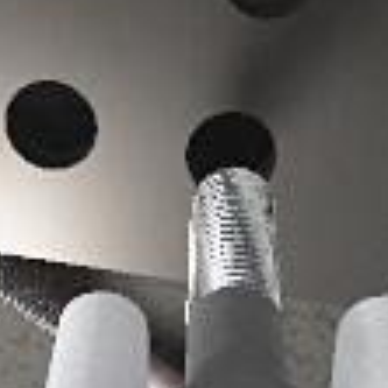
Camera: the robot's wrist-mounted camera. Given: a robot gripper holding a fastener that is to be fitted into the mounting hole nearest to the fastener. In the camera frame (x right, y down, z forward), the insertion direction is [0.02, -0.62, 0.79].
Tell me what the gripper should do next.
It's lined up and straight, so push it straight in.
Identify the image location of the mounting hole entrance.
[231, 156]
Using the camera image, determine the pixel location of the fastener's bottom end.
[233, 203]
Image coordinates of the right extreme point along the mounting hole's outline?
[277, 155]
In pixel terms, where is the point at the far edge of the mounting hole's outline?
[232, 199]
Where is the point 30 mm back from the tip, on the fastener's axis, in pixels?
[236, 375]
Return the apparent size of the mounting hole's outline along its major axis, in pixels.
91 px
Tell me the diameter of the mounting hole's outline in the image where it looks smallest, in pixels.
87 px
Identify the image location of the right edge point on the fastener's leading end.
[272, 202]
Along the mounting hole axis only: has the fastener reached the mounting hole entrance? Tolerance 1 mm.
no
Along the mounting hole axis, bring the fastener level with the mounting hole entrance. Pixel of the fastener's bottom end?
[231, 156]
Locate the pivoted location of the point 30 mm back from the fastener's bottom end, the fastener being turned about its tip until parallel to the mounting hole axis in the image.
[237, 375]
